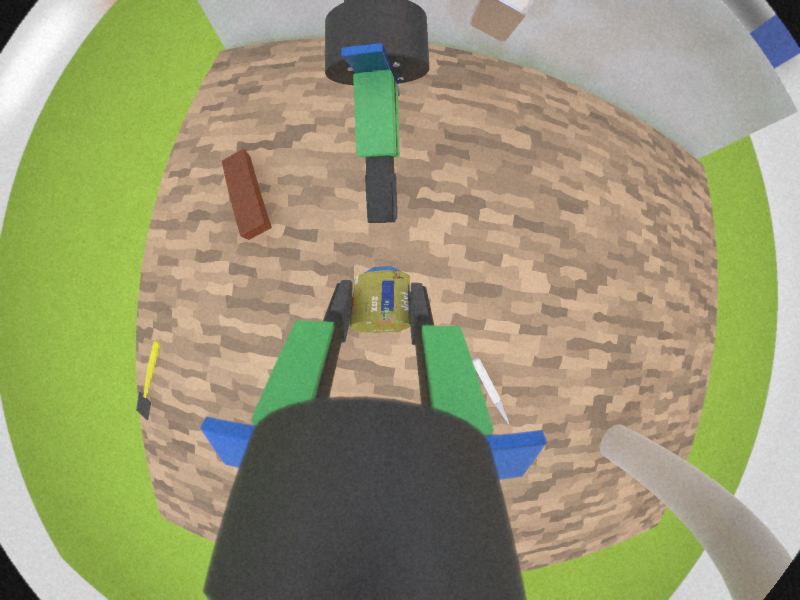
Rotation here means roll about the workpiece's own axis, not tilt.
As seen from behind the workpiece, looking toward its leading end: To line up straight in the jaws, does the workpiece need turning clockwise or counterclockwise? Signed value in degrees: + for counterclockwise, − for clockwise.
-9
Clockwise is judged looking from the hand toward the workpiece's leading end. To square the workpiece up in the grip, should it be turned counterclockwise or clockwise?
Clockwise
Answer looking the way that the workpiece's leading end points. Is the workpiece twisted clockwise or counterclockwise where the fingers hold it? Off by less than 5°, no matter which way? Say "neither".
Counterclockwise
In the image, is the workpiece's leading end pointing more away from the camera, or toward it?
Away
